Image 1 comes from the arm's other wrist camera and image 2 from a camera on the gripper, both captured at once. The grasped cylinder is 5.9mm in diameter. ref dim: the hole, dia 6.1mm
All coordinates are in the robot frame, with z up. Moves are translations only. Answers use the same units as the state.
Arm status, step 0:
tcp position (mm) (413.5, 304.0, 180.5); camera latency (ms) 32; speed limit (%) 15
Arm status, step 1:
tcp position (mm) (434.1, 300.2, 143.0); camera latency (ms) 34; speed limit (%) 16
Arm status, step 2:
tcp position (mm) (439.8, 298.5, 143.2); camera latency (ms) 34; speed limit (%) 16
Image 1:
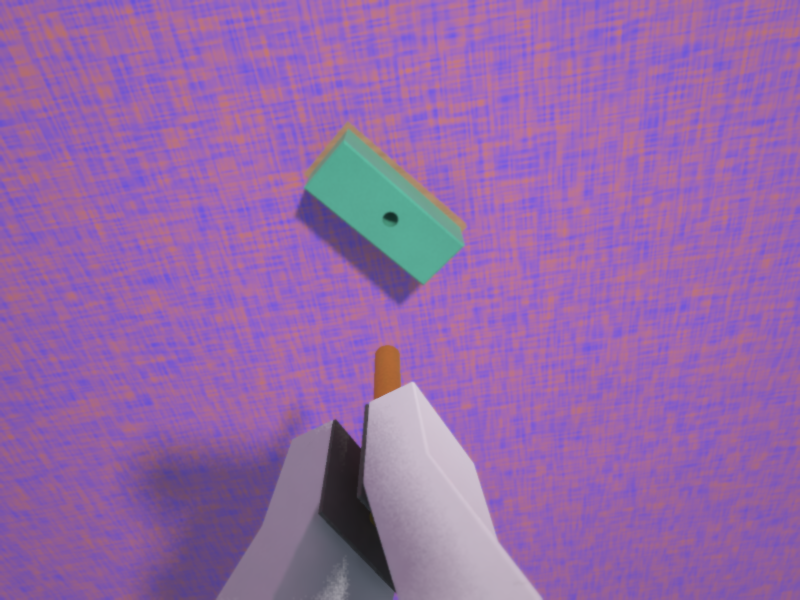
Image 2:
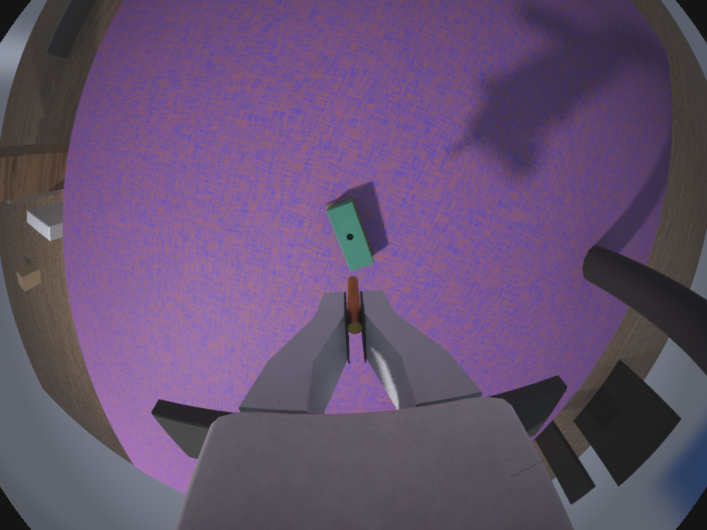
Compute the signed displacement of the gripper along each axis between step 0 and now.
(26.3, -5.5, -37.3)
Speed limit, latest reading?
16%
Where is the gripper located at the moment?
(439.8, 298.5, 143.2)
